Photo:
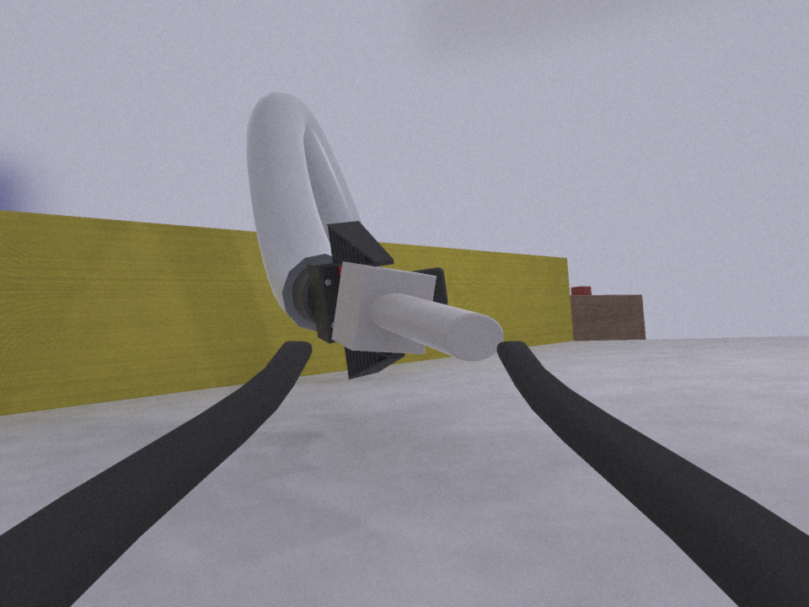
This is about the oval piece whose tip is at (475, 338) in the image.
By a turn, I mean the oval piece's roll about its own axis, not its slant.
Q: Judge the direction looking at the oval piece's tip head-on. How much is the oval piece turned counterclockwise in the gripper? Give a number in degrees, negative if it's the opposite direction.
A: -16
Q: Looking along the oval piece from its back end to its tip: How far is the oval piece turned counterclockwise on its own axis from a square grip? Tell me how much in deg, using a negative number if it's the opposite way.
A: 16
